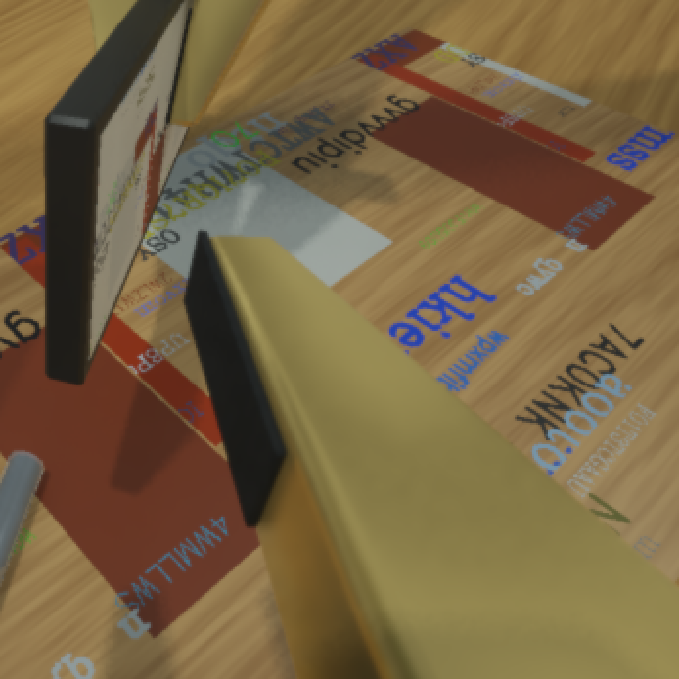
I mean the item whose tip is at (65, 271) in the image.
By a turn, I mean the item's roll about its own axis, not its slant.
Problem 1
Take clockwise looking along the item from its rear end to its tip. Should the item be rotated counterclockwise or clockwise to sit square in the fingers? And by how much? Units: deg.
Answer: Counterclockwise, 2°
